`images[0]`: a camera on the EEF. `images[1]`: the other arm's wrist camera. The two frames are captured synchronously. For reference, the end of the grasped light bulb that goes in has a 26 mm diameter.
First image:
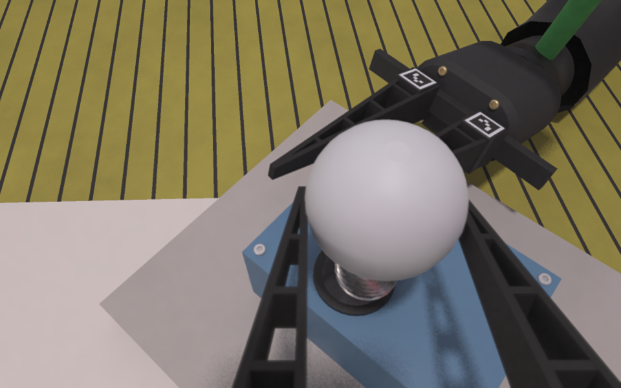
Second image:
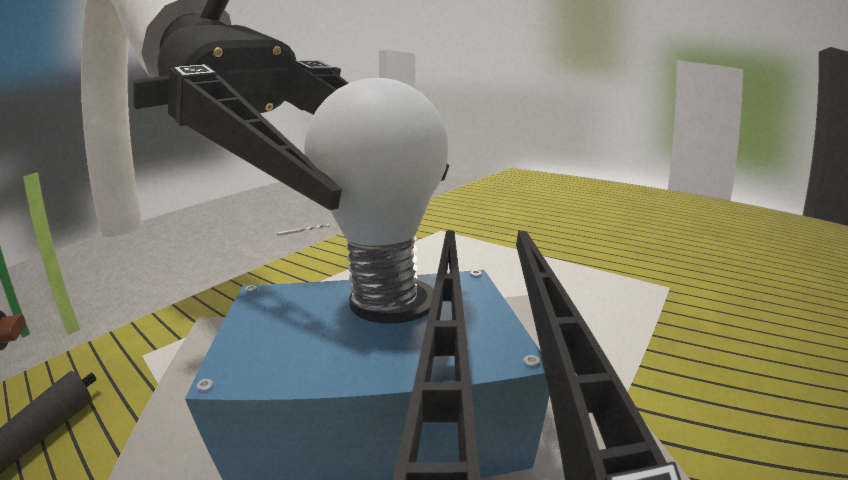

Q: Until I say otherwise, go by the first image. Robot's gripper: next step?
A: Shift the grasped light bulb 4.2 mm left and 1.2 mm to the near side. Then slide it straight in.
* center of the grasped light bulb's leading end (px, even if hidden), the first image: (365, 272)
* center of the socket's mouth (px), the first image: (354, 273)
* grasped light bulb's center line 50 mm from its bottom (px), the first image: (381, 210)
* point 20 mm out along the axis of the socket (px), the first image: (359, 252)
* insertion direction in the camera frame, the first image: [0.00, 0.55, 0.84]
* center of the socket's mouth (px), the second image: (392, 295)
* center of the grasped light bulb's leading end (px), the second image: (384, 297)
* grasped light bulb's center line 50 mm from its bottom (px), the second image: (377, 166)
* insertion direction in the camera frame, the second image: [0.01, 0.94, 0.34]
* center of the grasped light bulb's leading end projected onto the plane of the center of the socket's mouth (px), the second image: (384, 299)
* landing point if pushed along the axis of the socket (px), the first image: (365, 273)
